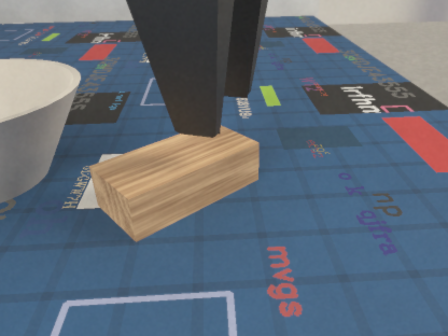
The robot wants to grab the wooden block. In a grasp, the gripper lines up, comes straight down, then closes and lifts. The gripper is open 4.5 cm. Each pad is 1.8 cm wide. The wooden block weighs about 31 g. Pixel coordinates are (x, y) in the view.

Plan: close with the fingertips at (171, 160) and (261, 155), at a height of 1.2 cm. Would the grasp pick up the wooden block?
No
